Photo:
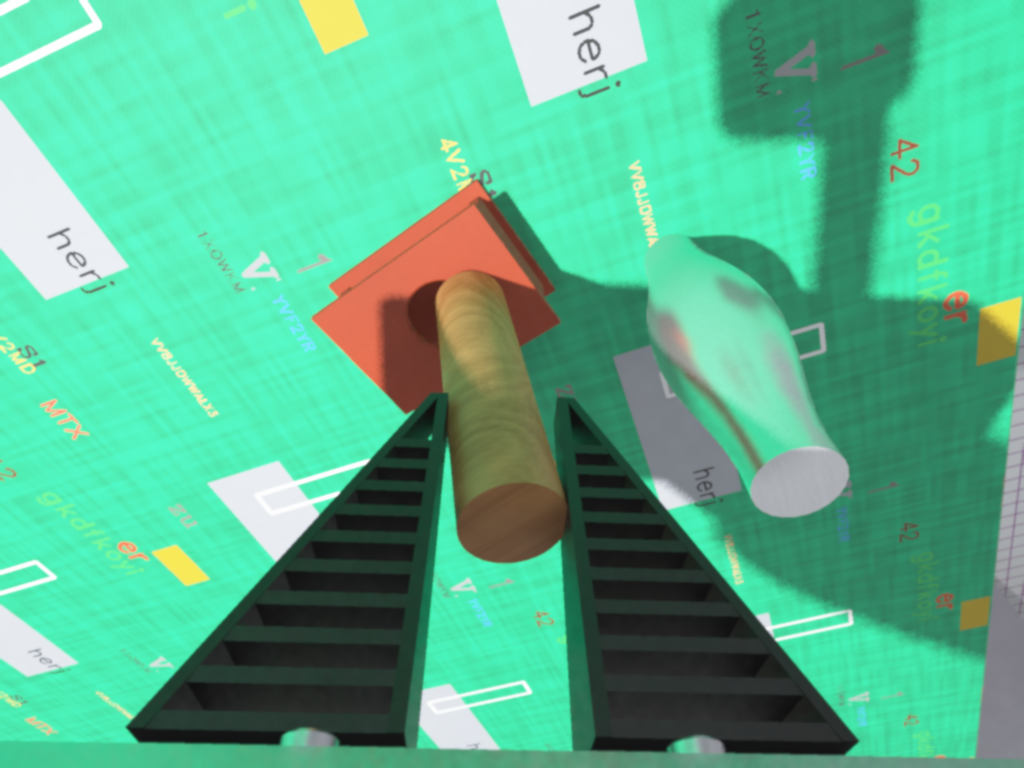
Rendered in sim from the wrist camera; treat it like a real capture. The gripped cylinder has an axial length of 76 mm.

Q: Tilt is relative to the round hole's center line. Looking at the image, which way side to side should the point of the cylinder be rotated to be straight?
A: Right
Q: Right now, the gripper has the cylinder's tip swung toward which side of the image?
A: Left
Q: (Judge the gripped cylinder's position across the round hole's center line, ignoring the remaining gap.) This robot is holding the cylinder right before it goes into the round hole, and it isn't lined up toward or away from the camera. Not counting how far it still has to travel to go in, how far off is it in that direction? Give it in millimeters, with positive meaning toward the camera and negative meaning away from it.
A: +5 mm
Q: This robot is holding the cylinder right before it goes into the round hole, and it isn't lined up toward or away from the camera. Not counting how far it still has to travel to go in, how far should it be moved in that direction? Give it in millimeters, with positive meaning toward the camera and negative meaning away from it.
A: -5 mm
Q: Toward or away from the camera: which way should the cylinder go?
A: Away from the camera
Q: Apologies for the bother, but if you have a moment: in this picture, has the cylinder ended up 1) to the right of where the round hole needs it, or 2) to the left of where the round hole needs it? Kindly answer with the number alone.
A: 1
